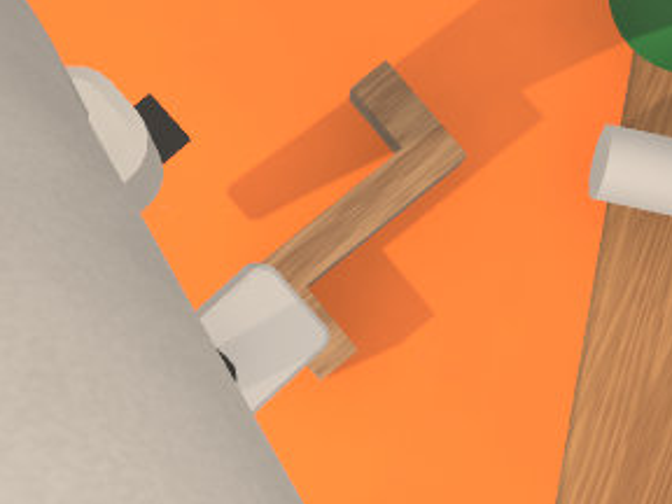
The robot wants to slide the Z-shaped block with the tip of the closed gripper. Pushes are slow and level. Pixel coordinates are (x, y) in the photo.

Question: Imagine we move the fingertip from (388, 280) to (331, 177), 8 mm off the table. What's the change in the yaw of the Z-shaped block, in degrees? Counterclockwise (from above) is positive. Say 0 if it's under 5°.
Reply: 0
